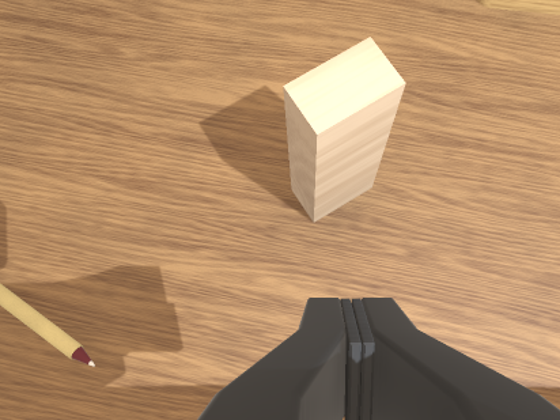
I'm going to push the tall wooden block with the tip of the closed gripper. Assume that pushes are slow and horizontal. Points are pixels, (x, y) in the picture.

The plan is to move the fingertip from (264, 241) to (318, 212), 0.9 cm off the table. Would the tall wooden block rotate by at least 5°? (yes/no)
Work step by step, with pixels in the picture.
In the picture, it goes mostly right.
The center of mass is at (336, 147). Projected to the push's height, it's at (332, 183).
The push's line passes below the center of mass.
Pushing right, below the center of mass, turns it counterclockwise.
Answer: yes
